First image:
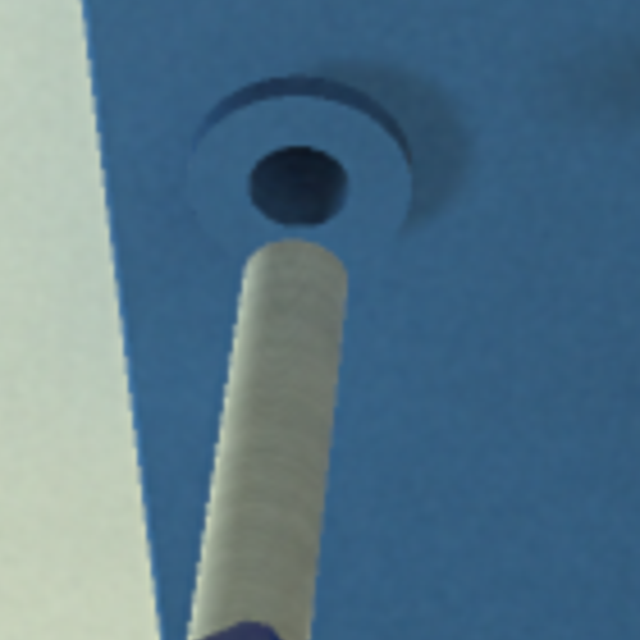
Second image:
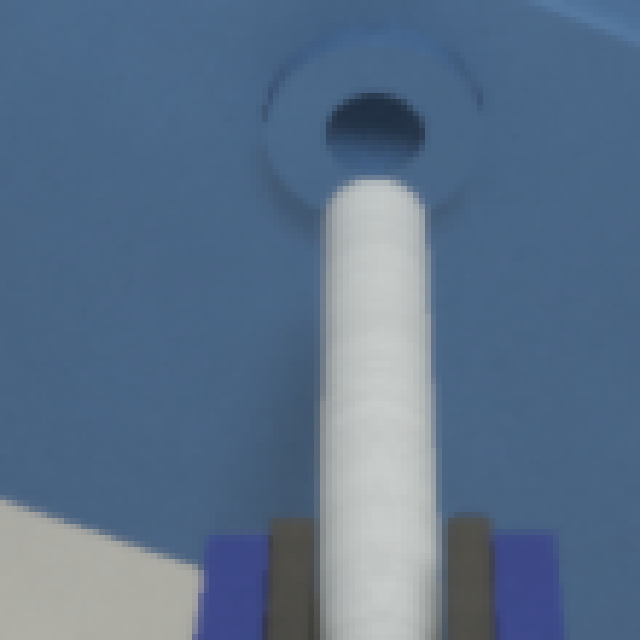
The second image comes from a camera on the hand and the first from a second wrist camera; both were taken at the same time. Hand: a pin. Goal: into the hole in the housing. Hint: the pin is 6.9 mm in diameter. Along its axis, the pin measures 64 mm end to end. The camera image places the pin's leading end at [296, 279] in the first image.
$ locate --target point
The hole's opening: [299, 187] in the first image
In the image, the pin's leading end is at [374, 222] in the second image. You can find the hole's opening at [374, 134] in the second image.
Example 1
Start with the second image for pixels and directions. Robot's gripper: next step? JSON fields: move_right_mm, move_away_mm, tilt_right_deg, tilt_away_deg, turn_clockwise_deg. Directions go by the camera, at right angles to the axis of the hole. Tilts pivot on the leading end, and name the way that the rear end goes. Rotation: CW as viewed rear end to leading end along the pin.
{"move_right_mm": 0.0, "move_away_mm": -0.1, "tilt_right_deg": -1, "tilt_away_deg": 3, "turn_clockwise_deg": 0}
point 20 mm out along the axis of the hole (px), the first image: [290, 385]
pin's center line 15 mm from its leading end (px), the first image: [274, 441]
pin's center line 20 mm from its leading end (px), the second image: [377, 410]
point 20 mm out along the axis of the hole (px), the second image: [374, 319]
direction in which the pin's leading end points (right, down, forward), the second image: [-0.01, -0.42, 0.91]
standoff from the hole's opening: 9.9 mm
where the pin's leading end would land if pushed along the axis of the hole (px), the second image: [374, 135]
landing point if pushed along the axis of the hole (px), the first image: [300, 186]
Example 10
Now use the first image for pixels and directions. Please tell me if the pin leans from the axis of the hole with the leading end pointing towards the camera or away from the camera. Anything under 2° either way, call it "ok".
ok
